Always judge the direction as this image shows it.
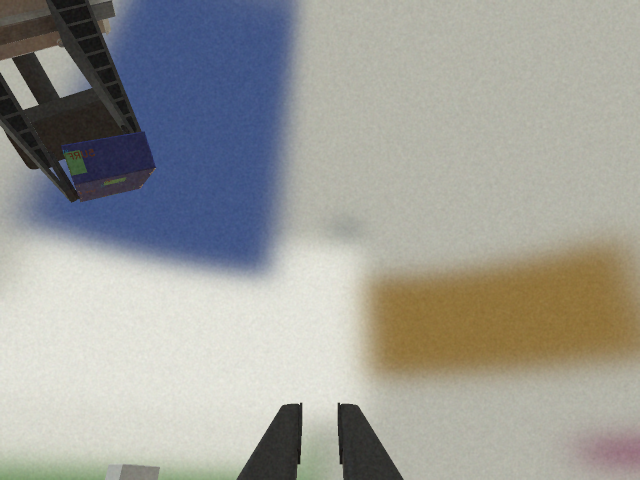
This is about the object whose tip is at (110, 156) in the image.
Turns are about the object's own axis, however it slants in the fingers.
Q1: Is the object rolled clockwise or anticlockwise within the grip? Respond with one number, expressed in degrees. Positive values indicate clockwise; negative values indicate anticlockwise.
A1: 11
